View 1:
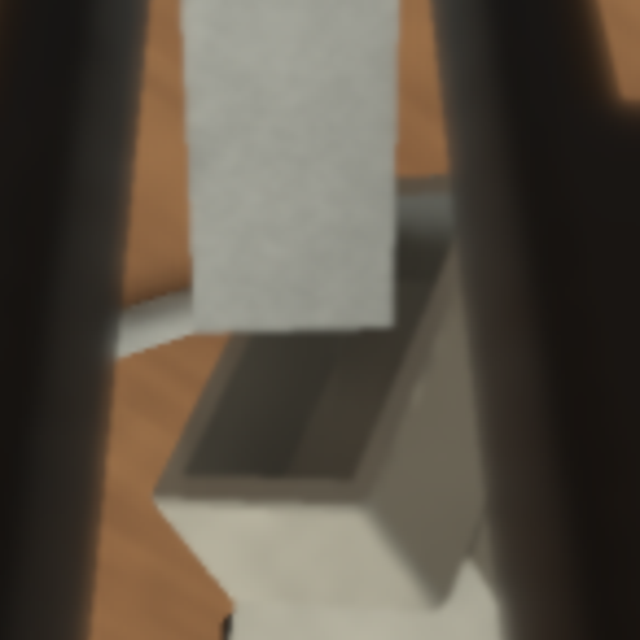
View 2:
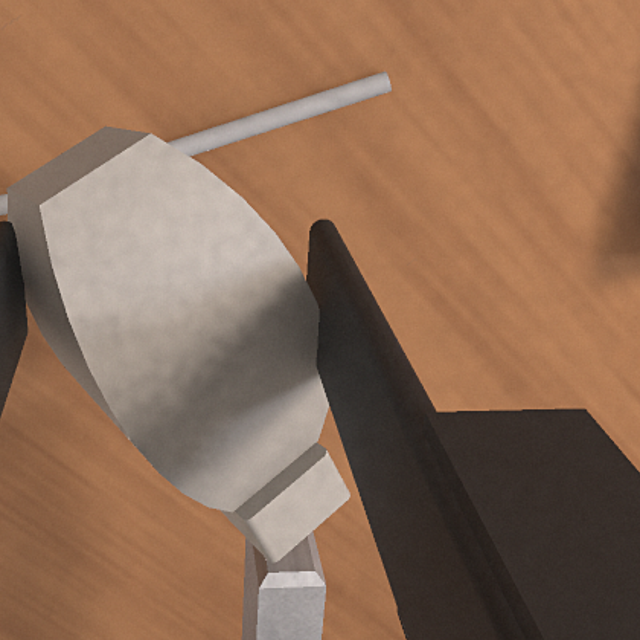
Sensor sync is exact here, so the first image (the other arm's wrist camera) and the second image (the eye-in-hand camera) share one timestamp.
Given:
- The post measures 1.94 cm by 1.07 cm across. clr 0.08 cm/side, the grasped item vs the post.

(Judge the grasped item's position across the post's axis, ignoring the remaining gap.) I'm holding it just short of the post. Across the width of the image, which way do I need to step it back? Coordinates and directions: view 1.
To the left.

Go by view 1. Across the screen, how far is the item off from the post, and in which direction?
2.4 mm to the right

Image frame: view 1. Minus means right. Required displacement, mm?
2.4 mm

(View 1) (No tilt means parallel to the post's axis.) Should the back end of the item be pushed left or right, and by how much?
Left, 27°

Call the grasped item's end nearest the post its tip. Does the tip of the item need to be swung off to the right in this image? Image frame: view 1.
Yes.

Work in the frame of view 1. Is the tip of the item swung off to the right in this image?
No.
